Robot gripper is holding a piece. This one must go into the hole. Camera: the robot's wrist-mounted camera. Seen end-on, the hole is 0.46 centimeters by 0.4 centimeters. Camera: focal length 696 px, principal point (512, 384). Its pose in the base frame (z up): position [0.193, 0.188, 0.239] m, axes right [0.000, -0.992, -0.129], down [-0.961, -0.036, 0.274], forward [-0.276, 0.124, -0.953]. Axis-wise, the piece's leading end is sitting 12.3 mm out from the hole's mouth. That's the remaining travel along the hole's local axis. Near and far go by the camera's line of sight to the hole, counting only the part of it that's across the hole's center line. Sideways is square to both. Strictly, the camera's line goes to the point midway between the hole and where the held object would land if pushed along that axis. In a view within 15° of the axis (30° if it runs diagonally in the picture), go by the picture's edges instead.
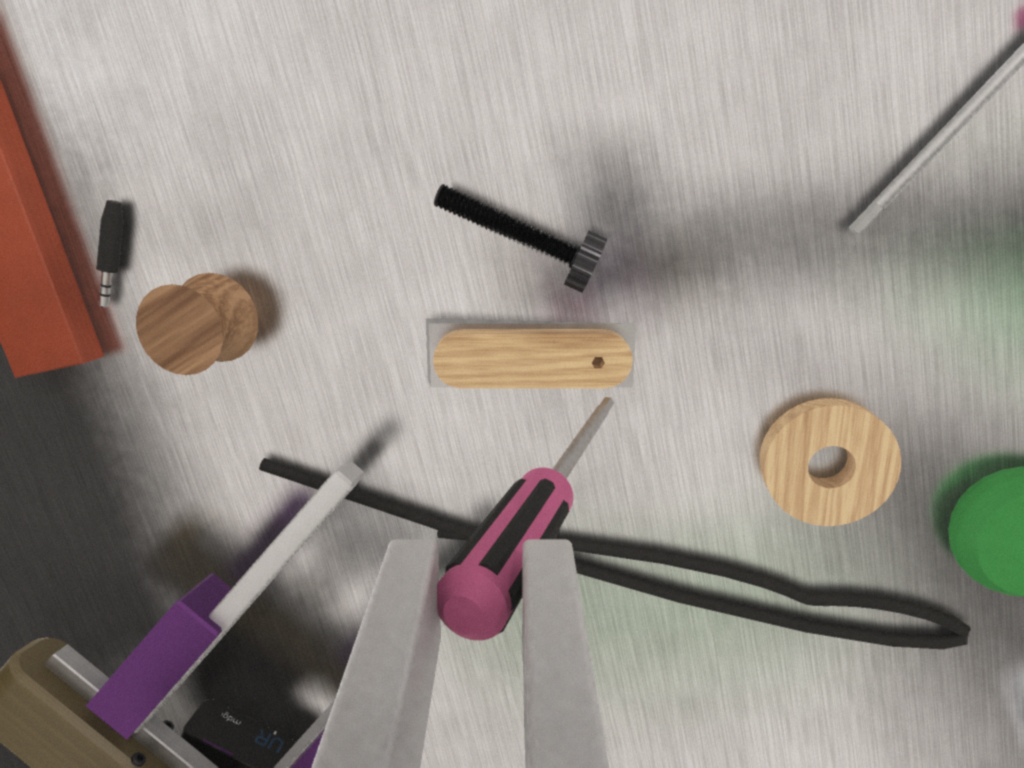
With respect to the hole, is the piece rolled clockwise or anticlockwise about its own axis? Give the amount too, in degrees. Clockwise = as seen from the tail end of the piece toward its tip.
0°
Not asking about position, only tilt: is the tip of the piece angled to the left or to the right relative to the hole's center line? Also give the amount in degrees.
16° right
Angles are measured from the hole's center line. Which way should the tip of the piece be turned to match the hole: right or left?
Left
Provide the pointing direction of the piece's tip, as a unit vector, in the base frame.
[-0.02, -0.18, -0.98]
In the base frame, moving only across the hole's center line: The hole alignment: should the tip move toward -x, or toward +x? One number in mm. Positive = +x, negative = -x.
10.1
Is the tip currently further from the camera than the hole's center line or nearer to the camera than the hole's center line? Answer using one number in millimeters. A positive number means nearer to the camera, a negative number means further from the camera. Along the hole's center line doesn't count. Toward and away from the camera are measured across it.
-10.0
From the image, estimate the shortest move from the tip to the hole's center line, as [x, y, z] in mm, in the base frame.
[10.1, 2.0, 0.3]
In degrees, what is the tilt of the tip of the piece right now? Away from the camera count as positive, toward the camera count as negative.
+9°
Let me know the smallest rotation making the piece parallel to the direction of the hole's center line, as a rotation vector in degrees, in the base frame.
[18, -1, 0]
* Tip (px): (607, 402)
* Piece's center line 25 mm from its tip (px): (592, 425)
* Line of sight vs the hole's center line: 16°
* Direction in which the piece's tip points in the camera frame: [0.31, -0.24, 0.92]
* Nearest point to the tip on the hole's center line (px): (602, 372)
